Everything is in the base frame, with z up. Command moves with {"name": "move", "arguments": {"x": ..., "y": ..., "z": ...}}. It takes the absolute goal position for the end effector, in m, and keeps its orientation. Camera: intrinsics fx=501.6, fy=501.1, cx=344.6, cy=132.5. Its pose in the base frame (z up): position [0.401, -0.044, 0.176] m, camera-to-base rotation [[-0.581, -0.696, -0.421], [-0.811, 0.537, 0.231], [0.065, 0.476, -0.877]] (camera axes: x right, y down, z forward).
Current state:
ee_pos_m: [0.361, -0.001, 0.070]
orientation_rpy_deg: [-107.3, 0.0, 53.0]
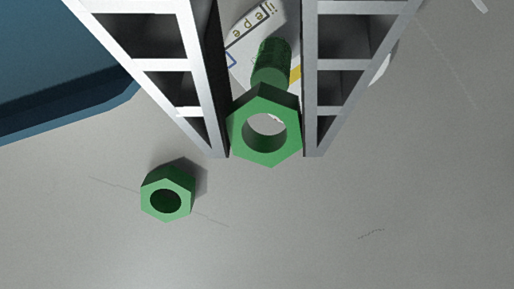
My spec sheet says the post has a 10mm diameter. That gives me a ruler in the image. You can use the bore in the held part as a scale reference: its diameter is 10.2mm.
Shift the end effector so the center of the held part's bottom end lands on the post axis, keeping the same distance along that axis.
{"name": "move", "arguments": {"x": 0.364, "y": -0.003, "z": 0.070}}
